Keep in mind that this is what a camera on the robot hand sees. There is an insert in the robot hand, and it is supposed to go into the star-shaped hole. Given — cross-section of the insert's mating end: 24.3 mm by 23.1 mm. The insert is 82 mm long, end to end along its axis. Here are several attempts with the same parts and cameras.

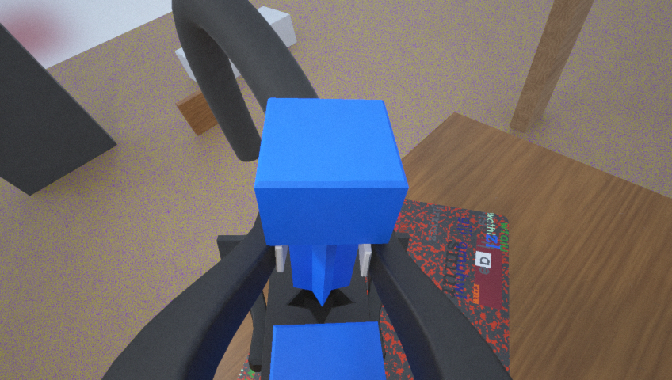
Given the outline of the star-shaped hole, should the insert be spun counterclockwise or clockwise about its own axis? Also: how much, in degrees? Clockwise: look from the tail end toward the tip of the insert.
0.0°

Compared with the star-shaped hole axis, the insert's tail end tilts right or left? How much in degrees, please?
left, 0.1°

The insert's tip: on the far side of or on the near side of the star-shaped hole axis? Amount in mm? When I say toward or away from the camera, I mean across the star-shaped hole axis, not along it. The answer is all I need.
0.0 mm

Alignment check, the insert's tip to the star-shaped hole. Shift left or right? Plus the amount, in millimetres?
0.0 mm
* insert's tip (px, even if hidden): (321, 278)
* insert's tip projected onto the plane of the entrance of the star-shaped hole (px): (320, 292)
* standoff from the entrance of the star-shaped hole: 15.3 mm

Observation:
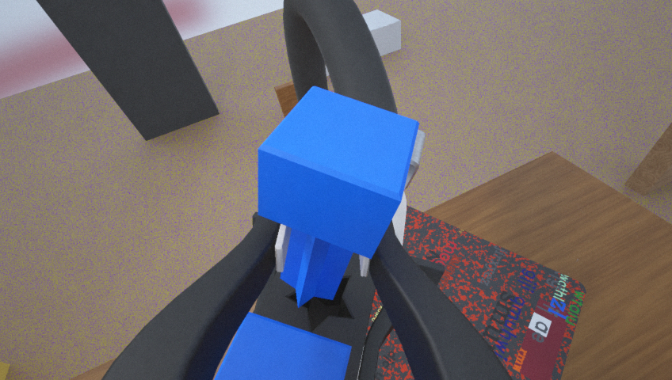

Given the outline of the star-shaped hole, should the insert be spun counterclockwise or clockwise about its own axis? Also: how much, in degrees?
counterclockwise, 2.4°

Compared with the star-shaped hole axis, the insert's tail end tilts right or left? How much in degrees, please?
right, 7.2°

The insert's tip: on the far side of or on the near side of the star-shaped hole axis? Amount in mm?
far side, 1.8 mm

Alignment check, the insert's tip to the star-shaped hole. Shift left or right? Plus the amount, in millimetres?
right, 6.4 mm
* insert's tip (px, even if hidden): (309, 282)
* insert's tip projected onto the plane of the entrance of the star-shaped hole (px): (309, 292)
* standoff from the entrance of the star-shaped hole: 10.8 mm

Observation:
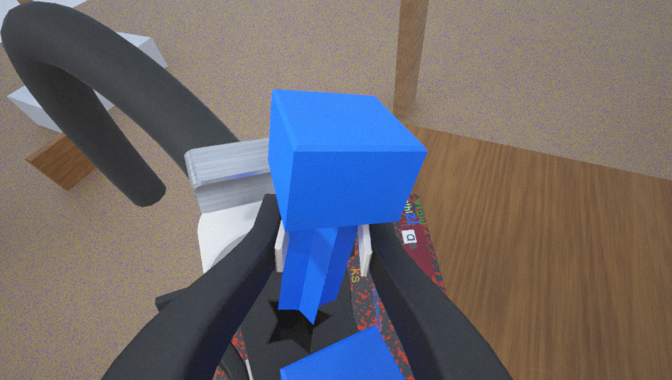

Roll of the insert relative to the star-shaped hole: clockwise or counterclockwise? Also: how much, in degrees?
clockwise, 9.2°

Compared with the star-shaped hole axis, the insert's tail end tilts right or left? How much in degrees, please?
right, 5.0°

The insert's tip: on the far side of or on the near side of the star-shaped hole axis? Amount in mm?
near side, 0.3 mm

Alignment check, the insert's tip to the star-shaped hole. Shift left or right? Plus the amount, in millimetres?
left, 3.2 mm
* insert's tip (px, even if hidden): (305, 297)
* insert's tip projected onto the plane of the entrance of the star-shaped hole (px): (304, 318)
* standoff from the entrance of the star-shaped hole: 22.5 mm

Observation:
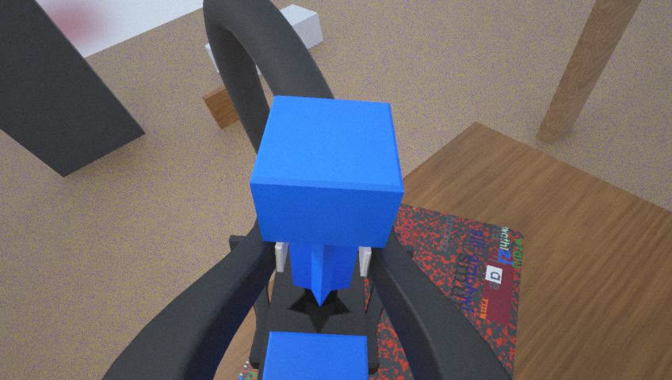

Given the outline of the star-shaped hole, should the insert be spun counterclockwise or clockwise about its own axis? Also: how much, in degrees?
0.0°

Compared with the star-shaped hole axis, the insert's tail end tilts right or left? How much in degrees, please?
0.0°

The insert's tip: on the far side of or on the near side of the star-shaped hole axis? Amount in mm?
0.0 mm

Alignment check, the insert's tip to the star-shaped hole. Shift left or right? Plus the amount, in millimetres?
0.0 mm
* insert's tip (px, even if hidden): (321, 278)
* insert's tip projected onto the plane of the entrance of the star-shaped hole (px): (320, 299)
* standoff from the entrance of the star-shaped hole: 25.0 mm

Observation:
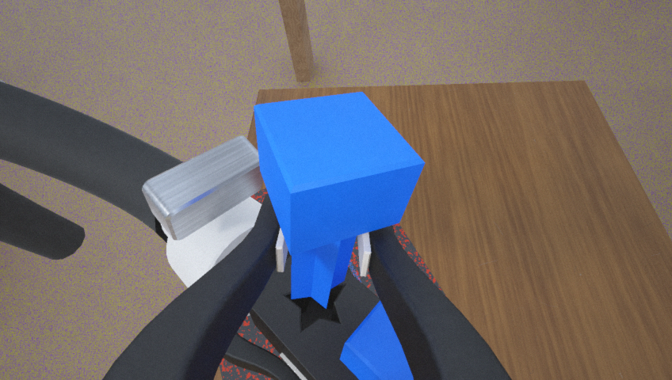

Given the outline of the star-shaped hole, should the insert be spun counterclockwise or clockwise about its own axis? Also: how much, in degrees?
counterclockwise, 24.9°

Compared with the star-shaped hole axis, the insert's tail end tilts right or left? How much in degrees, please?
right, 2.7°

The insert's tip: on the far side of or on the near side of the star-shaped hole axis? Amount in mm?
near side, 2.0 mm

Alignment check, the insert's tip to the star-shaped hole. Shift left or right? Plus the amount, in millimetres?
right, 0.9 mm
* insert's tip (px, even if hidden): (315, 282)
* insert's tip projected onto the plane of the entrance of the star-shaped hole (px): (314, 303)
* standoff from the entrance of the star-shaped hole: 24.7 mm

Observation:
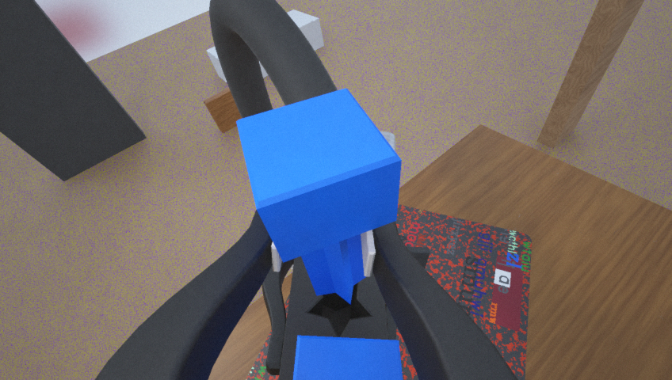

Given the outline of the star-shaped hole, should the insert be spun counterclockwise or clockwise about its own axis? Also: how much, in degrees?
clockwise, 21.4°

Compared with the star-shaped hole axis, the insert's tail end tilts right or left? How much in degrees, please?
left, 9.1°

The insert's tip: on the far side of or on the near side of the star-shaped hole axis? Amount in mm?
far side, 2.4 mm

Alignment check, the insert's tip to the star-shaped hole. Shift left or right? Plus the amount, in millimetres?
right, 1.9 mm
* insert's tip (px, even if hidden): (340, 278)
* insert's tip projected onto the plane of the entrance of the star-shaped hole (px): (337, 297)
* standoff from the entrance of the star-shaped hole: 21.4 mm

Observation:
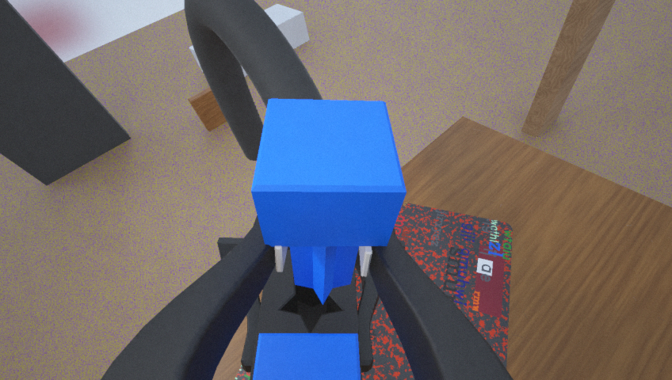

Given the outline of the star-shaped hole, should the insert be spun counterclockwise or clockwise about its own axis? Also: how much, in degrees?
clockwise, 0.9°

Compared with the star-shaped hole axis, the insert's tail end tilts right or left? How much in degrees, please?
left, 0.6°

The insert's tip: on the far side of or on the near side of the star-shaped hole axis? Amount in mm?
far side, 1.3 mm

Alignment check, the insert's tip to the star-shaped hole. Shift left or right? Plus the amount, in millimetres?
left, 4.8 mm
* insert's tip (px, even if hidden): (322, 276)
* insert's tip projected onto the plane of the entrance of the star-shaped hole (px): (321, 296)
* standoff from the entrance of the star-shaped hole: 23.1 mm

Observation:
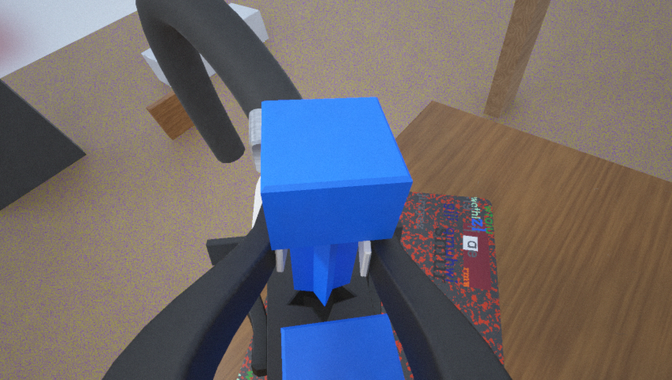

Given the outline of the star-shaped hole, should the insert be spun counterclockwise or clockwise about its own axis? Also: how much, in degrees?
0.0°

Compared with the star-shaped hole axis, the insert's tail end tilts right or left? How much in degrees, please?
left, 0.1°

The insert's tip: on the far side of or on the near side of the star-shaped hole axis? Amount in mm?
far side, 0.3 mm

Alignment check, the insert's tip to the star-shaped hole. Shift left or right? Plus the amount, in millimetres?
right, 0.2 mm
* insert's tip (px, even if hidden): (321, 278)
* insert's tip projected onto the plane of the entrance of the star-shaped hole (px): (320, 288)
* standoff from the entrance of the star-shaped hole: 10.6 mm
